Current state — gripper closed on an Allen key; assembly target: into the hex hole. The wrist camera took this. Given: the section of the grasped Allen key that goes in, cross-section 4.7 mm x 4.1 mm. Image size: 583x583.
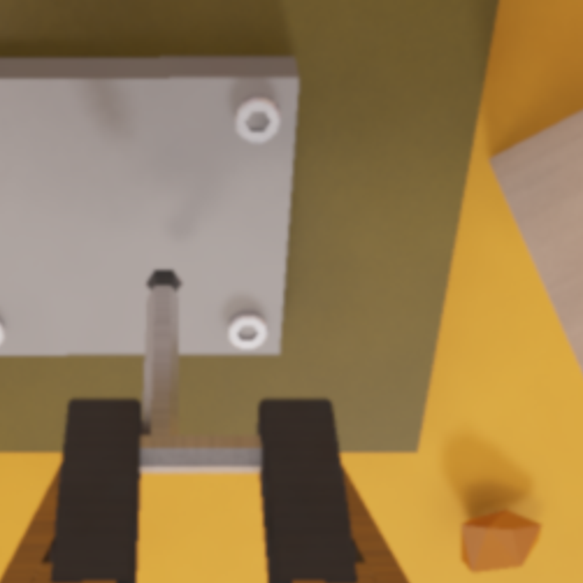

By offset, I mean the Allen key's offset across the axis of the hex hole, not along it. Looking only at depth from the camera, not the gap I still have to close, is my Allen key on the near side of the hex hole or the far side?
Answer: It's on the near side.

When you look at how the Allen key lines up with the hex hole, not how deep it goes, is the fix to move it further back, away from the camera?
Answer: Yes
